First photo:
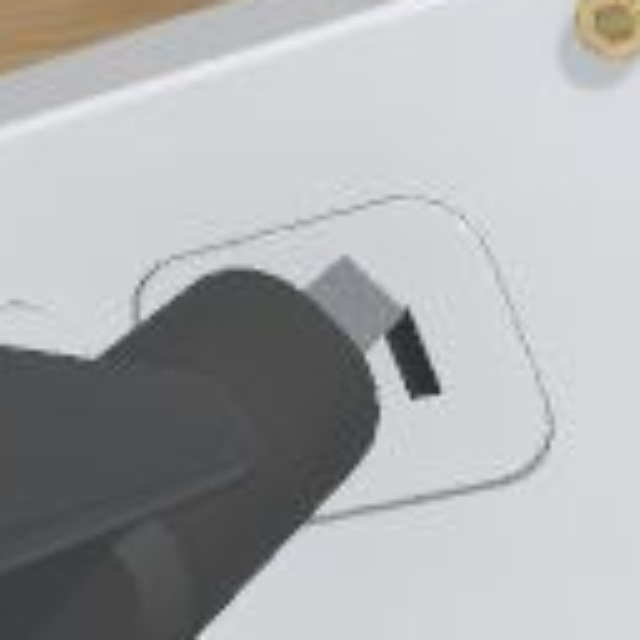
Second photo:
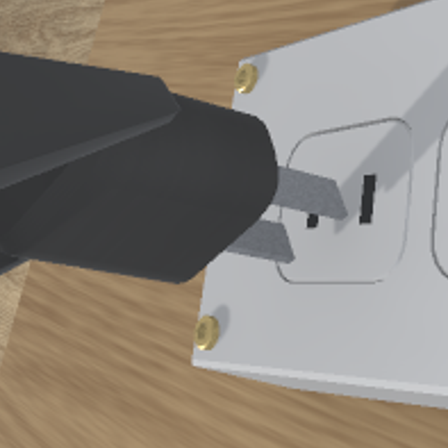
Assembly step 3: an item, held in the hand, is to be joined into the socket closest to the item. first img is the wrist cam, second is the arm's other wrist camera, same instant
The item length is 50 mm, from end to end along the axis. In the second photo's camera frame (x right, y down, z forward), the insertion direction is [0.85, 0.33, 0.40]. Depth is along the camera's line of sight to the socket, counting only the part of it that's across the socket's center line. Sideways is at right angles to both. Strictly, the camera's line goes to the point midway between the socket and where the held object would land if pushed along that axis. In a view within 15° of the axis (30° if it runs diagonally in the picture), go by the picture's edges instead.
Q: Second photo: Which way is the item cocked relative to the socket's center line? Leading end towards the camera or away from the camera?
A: away
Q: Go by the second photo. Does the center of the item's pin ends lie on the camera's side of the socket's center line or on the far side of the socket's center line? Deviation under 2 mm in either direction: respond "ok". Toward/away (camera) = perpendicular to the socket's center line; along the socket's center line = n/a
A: ok
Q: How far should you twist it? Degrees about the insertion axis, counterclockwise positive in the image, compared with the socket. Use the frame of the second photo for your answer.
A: -30
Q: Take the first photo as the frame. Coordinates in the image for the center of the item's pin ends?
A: (322, 339)
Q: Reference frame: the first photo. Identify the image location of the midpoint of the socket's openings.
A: (336, 370)
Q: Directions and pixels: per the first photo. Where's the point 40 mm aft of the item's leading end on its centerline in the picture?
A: (65, 574)
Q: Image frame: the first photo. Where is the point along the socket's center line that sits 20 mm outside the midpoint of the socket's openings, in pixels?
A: (253, 493)
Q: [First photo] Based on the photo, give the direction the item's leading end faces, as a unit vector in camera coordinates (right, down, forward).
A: [0.46, -0.31, 0.84]
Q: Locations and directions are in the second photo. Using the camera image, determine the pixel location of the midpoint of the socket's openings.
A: (340, 202)
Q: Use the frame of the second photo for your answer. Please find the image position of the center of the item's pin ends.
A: (313, 222)
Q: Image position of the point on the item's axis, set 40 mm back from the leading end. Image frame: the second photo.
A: (96, 174)
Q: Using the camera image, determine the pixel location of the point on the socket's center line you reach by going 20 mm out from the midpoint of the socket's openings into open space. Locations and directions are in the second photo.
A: (235, 168)
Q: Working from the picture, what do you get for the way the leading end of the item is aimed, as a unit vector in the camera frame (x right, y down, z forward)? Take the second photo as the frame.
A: [0.82, 0.28, 0.50]
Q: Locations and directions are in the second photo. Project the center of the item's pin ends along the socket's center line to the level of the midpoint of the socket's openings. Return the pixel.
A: (330, 228)
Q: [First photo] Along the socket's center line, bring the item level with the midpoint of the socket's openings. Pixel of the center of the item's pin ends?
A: (335, 321)
